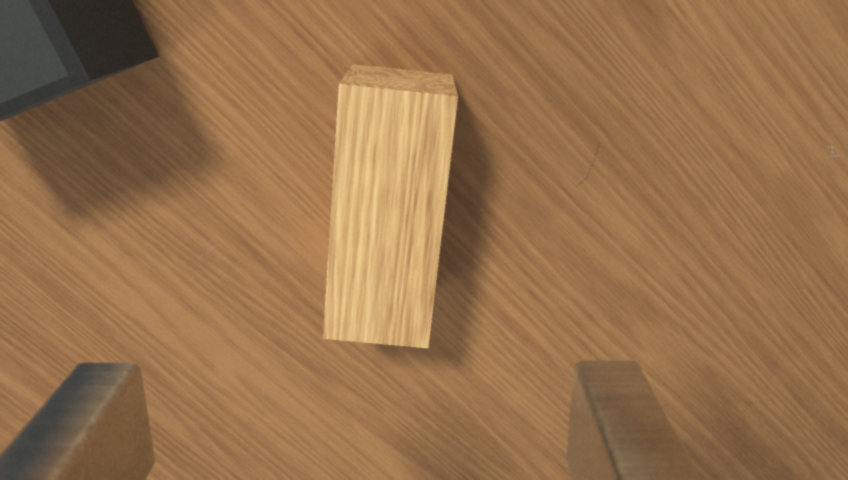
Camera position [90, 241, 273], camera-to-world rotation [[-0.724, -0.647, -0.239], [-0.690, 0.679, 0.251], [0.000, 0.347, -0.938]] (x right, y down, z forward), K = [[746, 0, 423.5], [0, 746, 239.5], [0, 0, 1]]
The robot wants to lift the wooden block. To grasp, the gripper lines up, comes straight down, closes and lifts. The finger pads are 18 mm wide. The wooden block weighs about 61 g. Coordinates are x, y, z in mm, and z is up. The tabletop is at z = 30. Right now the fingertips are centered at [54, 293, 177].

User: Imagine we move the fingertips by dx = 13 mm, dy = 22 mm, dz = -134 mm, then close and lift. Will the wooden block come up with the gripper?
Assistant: No
